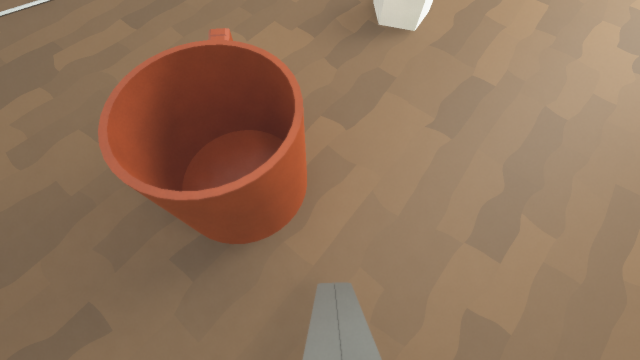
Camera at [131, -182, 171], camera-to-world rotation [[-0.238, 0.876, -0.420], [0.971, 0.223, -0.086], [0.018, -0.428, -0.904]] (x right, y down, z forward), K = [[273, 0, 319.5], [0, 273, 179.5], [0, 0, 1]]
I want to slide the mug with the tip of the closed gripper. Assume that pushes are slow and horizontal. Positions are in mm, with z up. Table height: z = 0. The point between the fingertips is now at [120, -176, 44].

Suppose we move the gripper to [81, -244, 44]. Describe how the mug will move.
It slides, and turns clockwise by about 15° (seen from above).

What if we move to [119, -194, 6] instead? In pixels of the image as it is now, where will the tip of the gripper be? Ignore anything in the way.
[300, 279]

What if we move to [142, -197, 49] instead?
[270, 327]
